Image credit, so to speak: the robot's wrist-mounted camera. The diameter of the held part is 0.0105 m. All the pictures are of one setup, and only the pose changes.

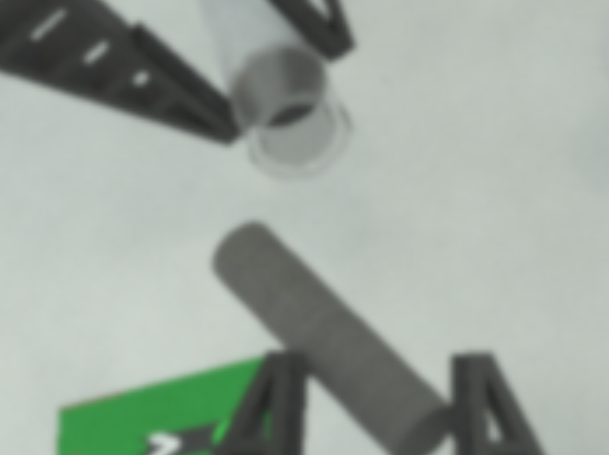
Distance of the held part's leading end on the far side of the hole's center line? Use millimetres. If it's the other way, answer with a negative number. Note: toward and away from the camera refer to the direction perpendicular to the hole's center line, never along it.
-4.9
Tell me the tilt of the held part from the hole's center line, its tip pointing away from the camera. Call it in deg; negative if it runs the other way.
-8
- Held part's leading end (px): (241, 251)
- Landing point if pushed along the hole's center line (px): (206, 147)
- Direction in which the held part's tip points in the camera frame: [-0.62, -0.64, 0.46]
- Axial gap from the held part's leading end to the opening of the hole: 24.9 mm

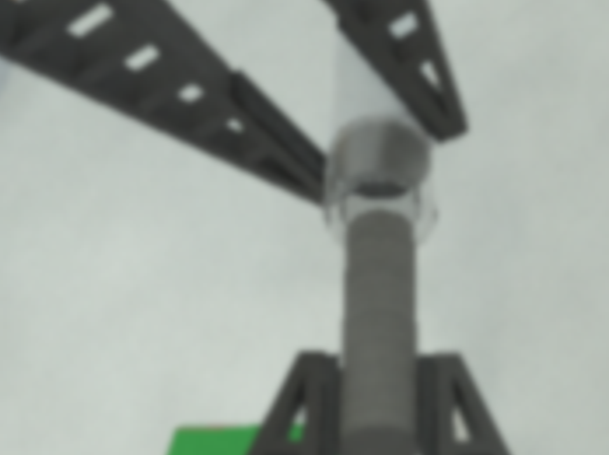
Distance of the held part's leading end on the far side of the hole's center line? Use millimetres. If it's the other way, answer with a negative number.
0.0
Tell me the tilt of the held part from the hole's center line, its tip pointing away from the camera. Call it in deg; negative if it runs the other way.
0
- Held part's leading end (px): (380, 236)
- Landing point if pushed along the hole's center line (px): (380, 216)
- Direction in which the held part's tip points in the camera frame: [0.01, -0.75, 0.66]
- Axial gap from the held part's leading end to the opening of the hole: 4.7 mm

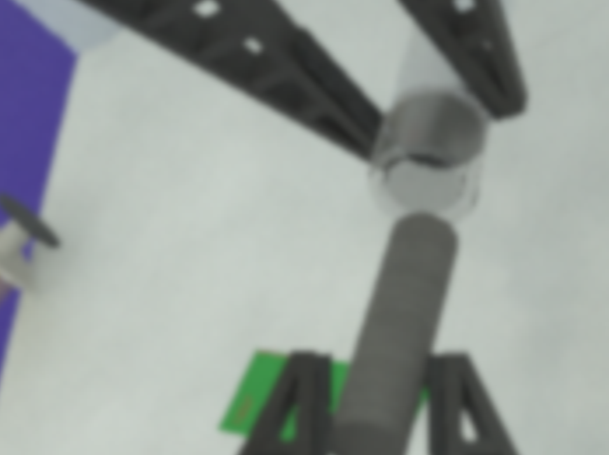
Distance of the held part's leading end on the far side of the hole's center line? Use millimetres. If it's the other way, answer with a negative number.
1.0
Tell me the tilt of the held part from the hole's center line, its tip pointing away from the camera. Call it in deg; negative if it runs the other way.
4
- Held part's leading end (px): (424, 240)
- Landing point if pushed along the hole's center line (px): (435, 196)
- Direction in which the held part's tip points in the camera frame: [0.21, -0.73, 0.65]
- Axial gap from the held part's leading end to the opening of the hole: 9.7 mm

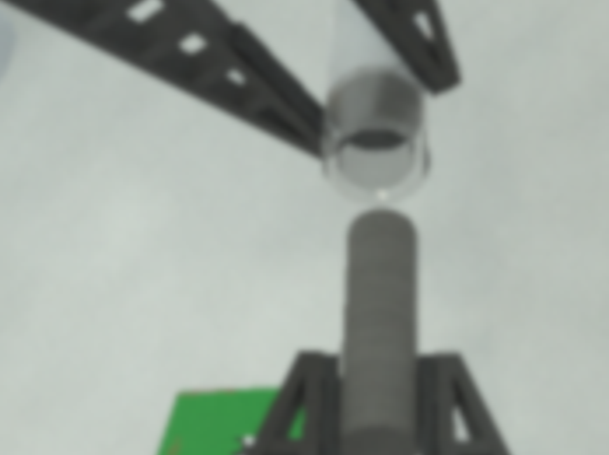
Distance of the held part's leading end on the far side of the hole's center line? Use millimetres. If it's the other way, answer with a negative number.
1.2
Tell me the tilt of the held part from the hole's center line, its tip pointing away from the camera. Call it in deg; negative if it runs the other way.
0
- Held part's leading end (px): (382, 235)
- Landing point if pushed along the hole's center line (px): (382, 169)
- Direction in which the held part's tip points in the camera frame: [0.02, -0.75, 0.66]
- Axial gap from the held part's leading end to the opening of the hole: 16.1 mm
